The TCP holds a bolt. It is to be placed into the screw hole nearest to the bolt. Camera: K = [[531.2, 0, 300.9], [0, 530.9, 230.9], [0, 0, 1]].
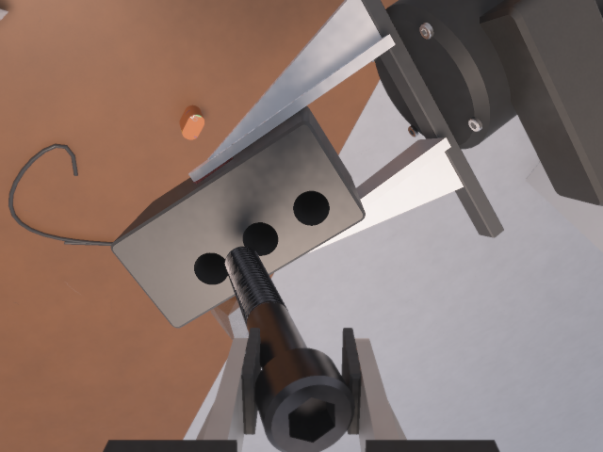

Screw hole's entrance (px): (260, 239)
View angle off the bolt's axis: 24.2 deg
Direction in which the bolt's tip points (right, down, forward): [-0.27, -0.32, 0.91]
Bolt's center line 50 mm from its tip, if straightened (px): (214, 362)
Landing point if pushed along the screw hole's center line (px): (246, 245)

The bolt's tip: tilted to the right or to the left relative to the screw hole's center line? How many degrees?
Left, 15.1 deg

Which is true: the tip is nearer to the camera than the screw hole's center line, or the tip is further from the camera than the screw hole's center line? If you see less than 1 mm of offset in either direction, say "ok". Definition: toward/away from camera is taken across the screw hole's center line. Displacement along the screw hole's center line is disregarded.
Further

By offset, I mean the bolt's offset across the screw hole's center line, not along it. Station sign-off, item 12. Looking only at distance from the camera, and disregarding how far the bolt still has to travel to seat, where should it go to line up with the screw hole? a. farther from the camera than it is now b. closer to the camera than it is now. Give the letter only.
b
